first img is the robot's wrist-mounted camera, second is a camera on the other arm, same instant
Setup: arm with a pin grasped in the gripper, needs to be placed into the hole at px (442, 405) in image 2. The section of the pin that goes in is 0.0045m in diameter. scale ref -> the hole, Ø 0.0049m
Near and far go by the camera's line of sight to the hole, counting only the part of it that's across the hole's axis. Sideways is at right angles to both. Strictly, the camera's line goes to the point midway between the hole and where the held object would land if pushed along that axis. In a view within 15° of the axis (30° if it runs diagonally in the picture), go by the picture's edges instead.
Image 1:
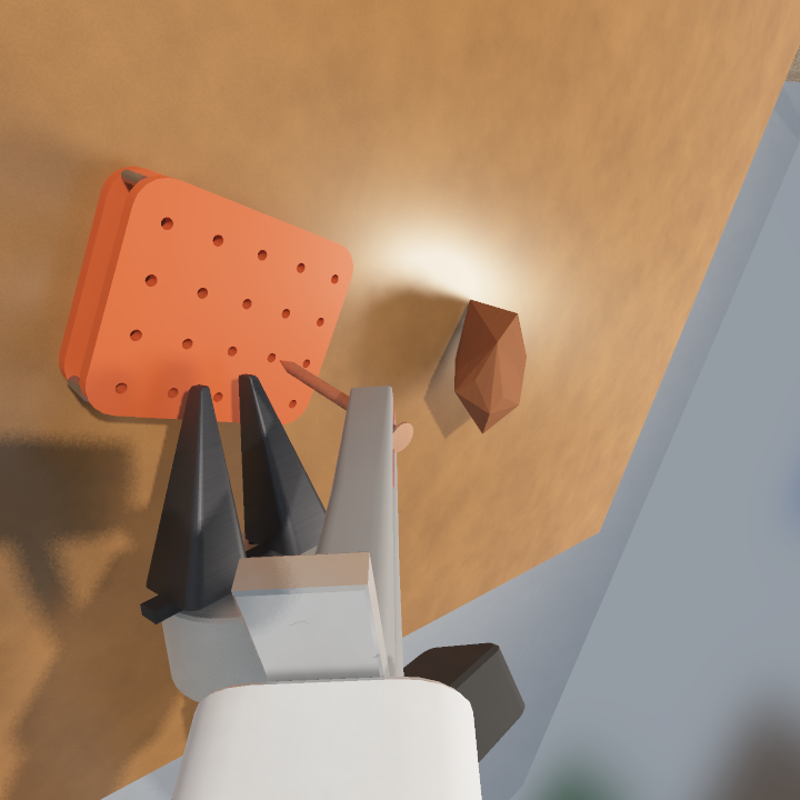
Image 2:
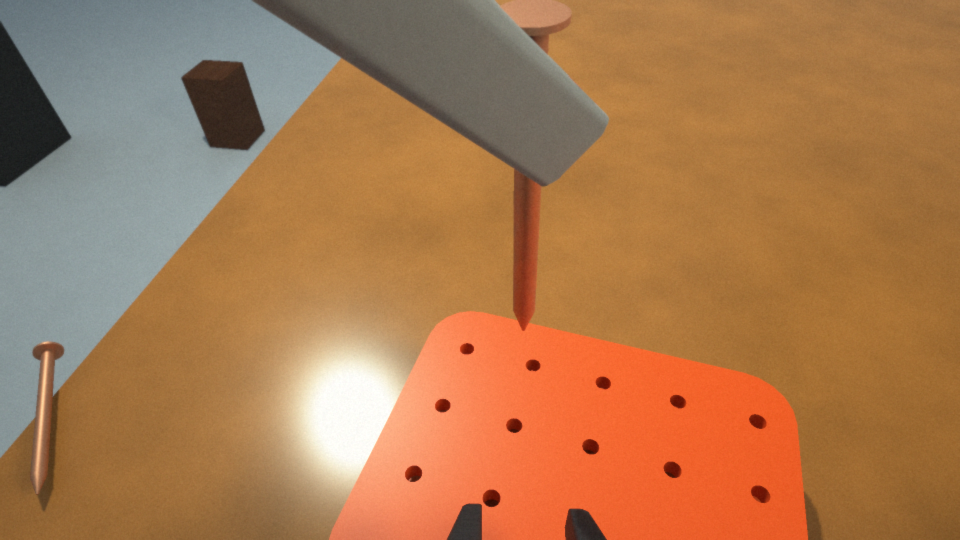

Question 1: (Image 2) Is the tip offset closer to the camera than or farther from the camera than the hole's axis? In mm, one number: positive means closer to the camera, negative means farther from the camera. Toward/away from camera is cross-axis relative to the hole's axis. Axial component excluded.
+18.1
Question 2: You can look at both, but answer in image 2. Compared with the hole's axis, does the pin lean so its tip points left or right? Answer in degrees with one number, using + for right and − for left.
+1
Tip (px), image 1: (280, 360)
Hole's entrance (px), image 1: (151, 280)
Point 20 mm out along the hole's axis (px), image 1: (175, 294)
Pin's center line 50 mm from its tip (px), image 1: (368, 416)
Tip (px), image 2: (523, 329)
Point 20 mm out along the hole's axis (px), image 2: (437, 367)
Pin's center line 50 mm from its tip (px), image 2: (529, 118)
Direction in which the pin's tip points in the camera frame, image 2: [0.04, 0.71, 0.71]
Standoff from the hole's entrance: 56.5 mm
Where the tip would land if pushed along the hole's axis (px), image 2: (517, 456)
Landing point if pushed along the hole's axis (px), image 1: (203, 315)
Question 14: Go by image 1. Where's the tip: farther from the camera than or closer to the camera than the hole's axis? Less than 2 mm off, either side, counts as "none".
Farther
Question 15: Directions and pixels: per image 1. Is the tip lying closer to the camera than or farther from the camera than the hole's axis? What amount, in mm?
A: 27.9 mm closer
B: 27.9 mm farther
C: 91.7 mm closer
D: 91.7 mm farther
B
